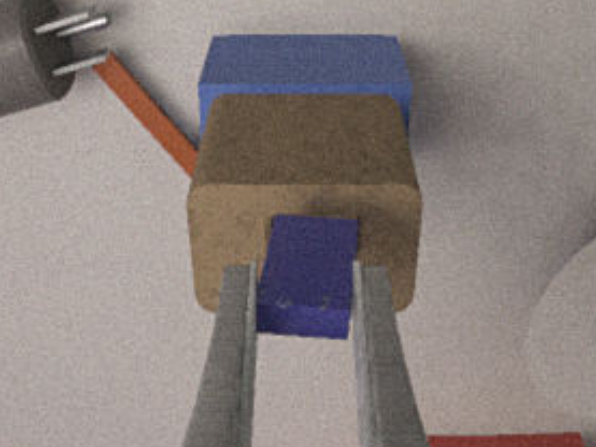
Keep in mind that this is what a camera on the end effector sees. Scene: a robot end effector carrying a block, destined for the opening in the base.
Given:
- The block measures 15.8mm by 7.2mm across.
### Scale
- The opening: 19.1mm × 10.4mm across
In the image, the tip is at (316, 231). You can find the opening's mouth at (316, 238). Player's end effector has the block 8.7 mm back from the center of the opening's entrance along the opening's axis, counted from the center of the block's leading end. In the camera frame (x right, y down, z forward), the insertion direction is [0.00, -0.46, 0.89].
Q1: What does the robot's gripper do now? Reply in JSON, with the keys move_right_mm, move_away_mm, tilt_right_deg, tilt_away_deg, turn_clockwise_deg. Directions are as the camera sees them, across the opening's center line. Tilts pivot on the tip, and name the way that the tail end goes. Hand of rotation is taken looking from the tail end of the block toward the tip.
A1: {"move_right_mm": 0.1, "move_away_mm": 7.9, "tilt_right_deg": 6, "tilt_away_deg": -2, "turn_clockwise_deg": 0}
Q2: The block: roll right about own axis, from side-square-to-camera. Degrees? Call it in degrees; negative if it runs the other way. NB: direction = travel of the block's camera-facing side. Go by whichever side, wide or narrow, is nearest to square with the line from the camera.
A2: -7
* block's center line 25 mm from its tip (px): (301, 320)
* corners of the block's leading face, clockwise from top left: (275, 213), (358, 218), (357, 248), (276, 243)
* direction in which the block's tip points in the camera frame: [0.11, -0.48, 0.87]
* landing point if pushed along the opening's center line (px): (315, 206)
